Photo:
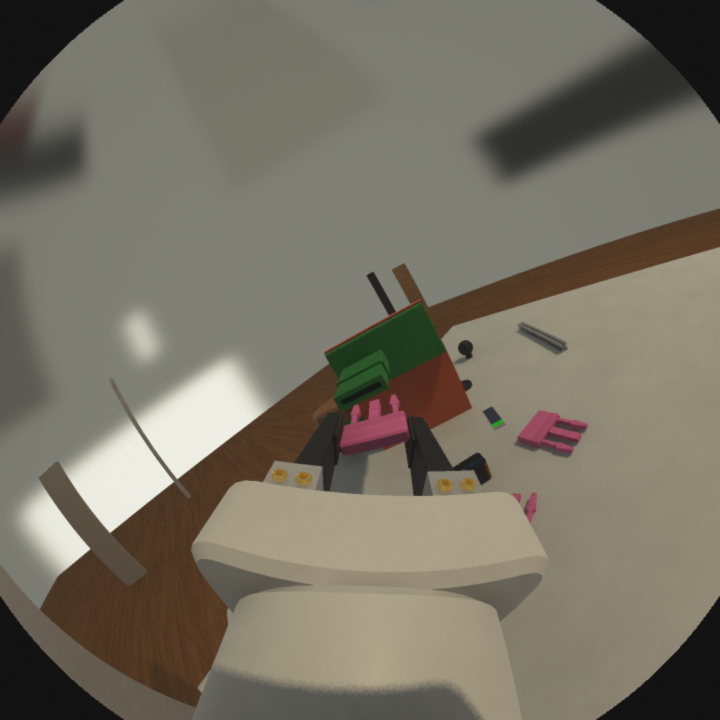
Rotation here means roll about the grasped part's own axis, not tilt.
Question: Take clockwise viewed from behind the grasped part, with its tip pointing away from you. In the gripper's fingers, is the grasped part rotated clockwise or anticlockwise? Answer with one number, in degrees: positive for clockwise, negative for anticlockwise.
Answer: -20
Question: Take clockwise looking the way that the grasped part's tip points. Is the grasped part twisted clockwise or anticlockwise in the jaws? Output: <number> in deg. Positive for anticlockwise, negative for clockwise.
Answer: 20
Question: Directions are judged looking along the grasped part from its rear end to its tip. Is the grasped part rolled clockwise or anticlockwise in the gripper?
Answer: anticlockwise
